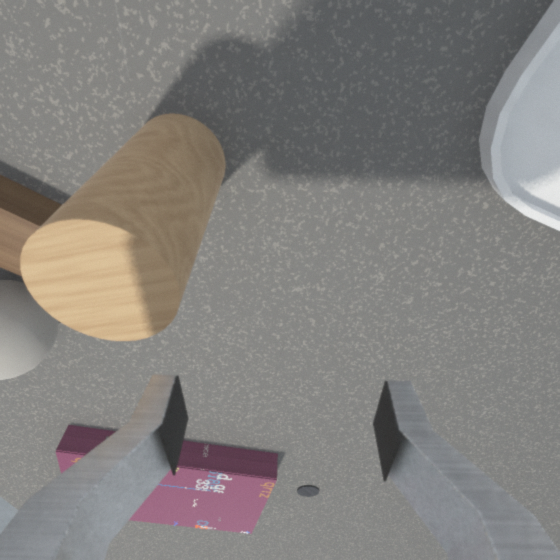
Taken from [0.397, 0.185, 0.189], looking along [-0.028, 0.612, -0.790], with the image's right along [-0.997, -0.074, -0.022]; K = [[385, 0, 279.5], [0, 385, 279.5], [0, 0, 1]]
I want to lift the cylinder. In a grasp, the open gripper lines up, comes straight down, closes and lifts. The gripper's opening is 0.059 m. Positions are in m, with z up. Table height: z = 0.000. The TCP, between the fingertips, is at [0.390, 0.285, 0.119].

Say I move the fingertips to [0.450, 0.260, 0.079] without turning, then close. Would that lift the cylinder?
Yes

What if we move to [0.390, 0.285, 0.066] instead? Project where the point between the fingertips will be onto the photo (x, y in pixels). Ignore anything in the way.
[283, 290]

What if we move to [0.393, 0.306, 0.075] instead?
[273, 341]
